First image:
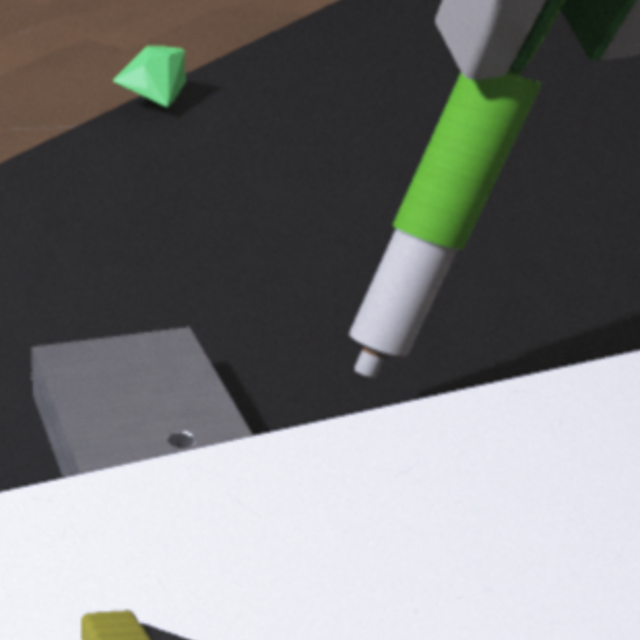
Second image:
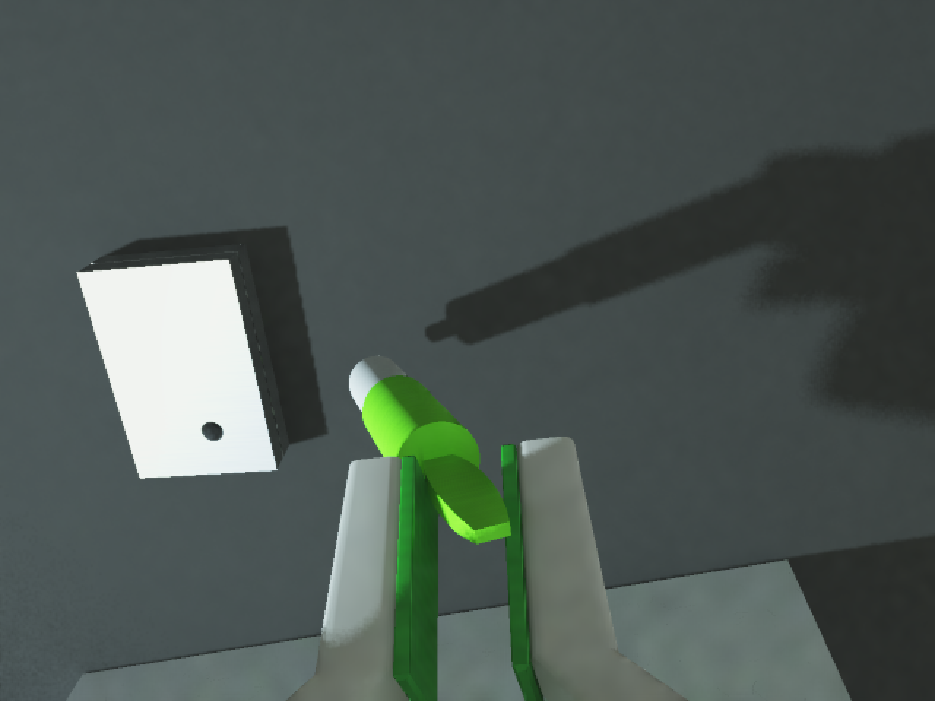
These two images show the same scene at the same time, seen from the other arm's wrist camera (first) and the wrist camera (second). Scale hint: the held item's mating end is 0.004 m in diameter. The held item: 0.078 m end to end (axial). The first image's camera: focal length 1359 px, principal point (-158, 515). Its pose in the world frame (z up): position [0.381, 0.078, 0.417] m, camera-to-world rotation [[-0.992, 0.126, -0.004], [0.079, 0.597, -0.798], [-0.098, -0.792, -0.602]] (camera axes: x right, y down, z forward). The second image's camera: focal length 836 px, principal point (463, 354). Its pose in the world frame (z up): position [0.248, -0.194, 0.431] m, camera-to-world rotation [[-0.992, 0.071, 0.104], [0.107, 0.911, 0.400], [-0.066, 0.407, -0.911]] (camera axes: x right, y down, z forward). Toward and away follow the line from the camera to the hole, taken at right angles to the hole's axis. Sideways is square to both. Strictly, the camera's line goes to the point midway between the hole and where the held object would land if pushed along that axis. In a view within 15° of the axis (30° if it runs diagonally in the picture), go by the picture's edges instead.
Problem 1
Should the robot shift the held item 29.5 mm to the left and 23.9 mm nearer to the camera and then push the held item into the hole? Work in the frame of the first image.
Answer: Not yet. Swing the held item's tail end 16° to the left and 17° nearer to the camera, pivoting on its tip. Then make that move, and guide it straight in.
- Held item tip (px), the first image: (365, 372)
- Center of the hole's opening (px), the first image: (181, 439)
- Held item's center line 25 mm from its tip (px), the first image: (426, 239)
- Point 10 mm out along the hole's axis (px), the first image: (184, 391)
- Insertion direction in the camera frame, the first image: [0.10, 0.79, 0.60]
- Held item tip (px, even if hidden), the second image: (370, 375)
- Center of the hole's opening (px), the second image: (212, 431)
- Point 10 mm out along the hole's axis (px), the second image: (195, 455)
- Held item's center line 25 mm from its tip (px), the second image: (396, 408)
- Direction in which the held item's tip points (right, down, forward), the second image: [-0.28, -0.20, 0.94]
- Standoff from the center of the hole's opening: 1.6 mm
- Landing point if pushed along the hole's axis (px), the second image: (372, 372)
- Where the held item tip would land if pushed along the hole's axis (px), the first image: (363, 380)

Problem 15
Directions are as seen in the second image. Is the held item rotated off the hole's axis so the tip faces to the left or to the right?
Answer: Left

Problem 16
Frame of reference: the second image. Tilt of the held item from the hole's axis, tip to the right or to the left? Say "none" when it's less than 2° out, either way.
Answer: Left
